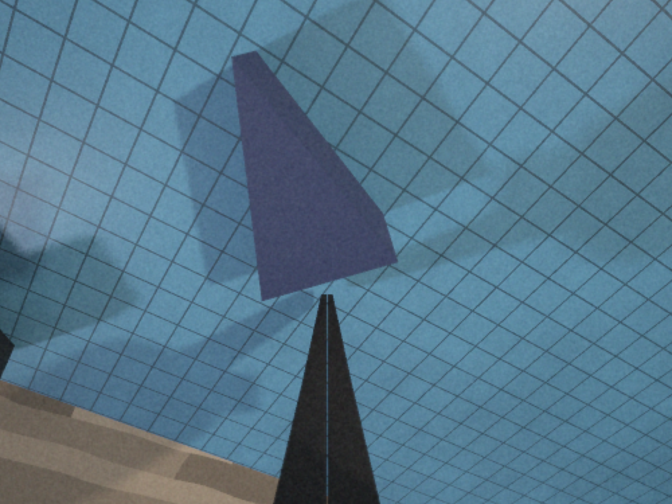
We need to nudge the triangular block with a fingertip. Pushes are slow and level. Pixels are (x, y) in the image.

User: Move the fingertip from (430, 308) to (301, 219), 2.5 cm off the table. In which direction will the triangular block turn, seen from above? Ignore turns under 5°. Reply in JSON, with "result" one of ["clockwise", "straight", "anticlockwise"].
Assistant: {"result": "straight"}
